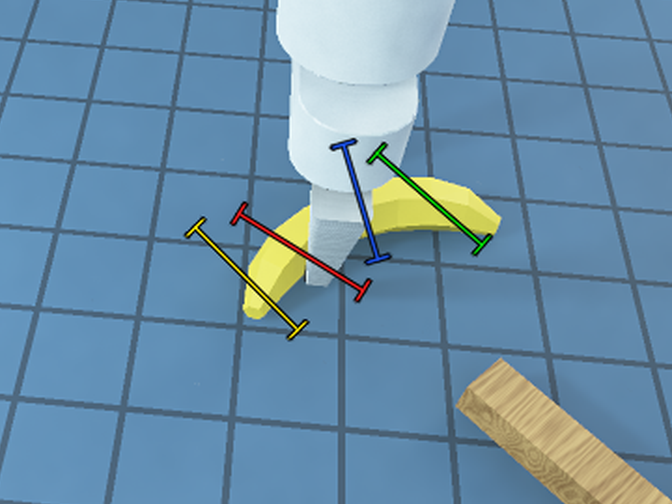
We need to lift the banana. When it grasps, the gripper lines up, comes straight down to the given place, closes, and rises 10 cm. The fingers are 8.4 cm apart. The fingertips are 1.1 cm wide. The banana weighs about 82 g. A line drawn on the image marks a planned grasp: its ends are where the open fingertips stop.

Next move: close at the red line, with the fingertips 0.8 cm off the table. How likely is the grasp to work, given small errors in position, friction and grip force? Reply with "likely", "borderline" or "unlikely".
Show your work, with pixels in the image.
Open fingertips: (239, 213) and (363, 290)
Way in: clear.
The fingers overlap it by 2.0 cm from their tips.
Width at the pads: 3.2 cm
Once gripped, the pads press on it about 5° from head-on.
Weight: about 82 g
Center of mass: (359, 224), 4.0 cm horizontally from the middle of where it's gripped
The pads can hold that.
Answer: likely
